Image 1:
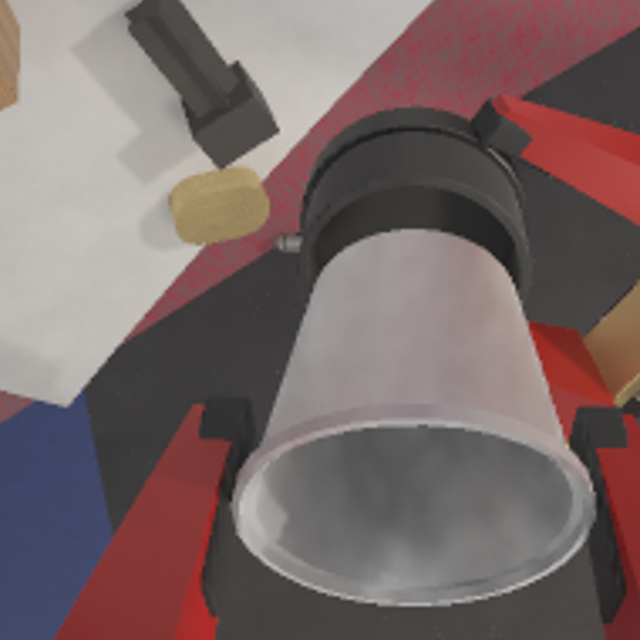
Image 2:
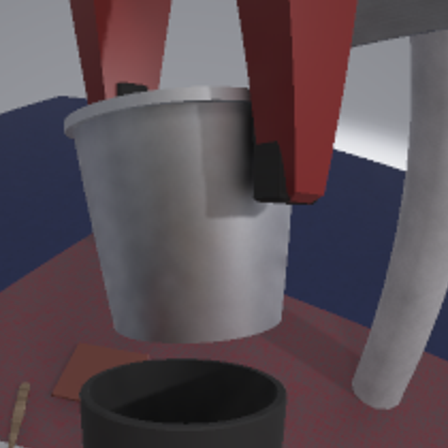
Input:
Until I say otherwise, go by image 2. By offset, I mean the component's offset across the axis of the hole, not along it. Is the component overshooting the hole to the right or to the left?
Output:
right
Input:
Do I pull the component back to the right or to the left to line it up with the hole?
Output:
left
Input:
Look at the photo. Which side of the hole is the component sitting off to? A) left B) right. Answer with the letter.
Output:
B
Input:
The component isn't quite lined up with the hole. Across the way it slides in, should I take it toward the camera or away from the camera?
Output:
toward
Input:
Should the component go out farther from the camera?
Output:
No
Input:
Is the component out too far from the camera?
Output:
Yes
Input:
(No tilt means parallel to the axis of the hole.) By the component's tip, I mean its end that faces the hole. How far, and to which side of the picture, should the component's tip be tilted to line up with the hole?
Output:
4° to the left
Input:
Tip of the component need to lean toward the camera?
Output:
Yes
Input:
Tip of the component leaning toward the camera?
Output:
No
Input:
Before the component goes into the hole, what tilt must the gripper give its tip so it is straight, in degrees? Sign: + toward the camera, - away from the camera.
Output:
+3°
